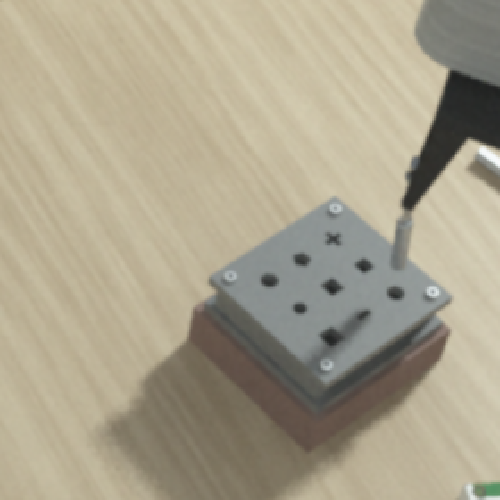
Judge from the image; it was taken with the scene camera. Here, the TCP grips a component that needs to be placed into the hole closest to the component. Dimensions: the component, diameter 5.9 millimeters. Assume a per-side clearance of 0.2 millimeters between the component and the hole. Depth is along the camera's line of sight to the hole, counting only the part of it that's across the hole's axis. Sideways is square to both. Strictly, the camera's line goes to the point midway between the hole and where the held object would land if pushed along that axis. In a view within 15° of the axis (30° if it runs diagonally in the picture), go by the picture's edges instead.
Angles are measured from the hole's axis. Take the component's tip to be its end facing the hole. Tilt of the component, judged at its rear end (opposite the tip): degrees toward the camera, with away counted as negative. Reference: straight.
6.6°

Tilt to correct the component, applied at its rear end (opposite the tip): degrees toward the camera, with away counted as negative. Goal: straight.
-6.6°

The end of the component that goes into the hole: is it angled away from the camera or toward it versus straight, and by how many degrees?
Away from the camera, 6.6°

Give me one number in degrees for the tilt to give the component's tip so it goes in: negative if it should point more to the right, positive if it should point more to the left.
+4.6°

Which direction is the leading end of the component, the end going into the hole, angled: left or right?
right

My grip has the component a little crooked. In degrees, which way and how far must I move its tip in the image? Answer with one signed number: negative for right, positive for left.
4.6°

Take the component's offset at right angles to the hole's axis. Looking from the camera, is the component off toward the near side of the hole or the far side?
Far side

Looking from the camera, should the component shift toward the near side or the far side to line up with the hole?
Near side

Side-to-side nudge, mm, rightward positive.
2.3 mm

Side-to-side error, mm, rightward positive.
-2.3 mm

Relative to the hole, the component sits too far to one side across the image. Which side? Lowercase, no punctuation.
left
